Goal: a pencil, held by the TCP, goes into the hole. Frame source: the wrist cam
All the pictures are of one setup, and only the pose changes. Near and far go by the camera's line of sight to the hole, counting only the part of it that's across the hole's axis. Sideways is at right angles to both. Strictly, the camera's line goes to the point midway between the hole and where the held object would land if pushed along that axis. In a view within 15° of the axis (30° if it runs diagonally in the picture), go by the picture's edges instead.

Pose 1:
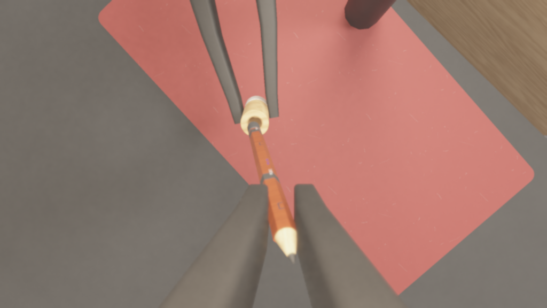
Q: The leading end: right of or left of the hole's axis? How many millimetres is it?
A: left, 1 mm

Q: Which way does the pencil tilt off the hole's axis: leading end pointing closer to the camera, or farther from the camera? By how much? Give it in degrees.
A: farther, 2°

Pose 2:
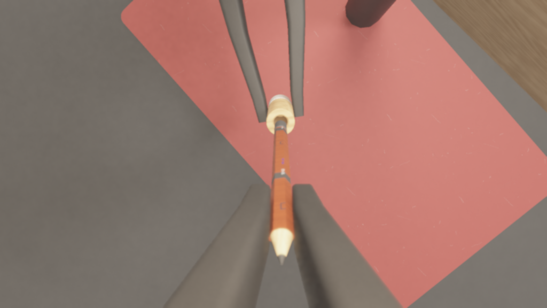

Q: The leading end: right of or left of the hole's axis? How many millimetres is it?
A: 0 mm

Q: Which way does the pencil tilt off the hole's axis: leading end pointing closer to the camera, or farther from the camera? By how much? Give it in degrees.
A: 0°

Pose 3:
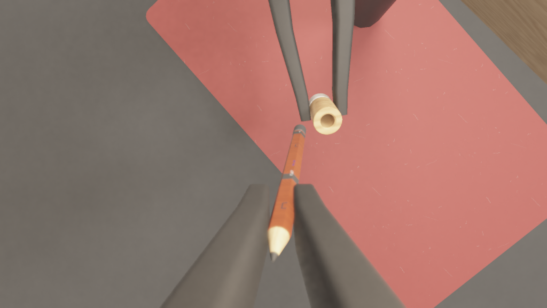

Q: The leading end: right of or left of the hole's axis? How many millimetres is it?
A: left, 22 mm

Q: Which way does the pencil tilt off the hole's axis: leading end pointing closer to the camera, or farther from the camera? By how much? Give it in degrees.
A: farther, 4°

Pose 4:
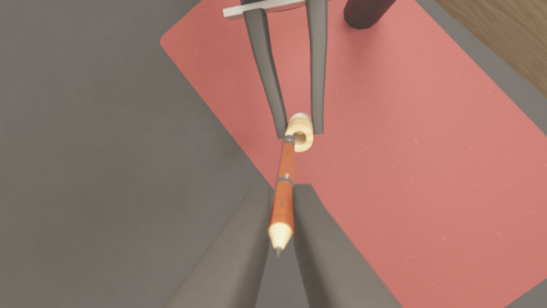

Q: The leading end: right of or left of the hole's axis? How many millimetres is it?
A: left, 7 mm

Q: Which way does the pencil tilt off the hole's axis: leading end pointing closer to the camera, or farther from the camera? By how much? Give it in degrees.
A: farther, 1°

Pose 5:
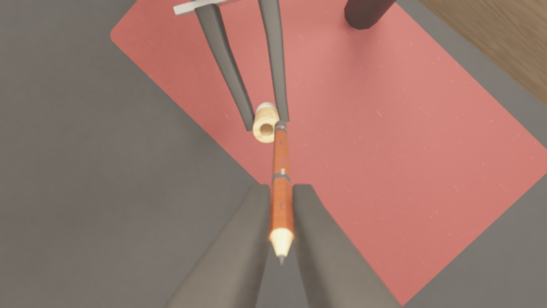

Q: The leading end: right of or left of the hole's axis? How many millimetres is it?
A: right, 11 mm

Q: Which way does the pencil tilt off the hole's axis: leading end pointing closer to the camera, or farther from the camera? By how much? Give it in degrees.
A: 0°

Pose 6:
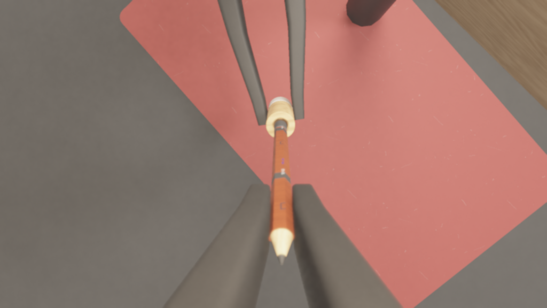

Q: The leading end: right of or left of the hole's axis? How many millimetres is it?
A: 0 mm

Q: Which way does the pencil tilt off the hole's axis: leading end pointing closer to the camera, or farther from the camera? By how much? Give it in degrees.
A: 0°

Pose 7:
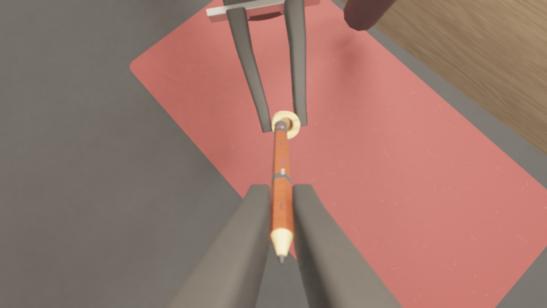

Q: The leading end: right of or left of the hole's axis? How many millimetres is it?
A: left, 4 mm

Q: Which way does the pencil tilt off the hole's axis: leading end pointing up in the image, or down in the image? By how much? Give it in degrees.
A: up, 16°

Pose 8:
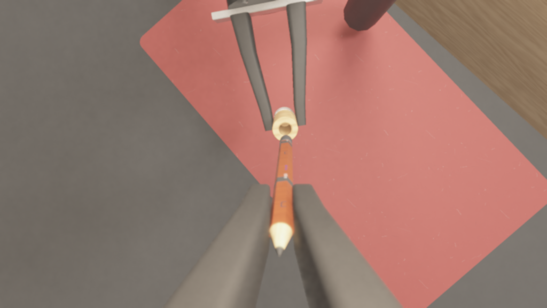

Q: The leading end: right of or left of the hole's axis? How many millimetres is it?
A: 0 mm

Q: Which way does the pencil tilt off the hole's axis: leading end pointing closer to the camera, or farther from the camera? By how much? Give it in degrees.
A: farther, 1°
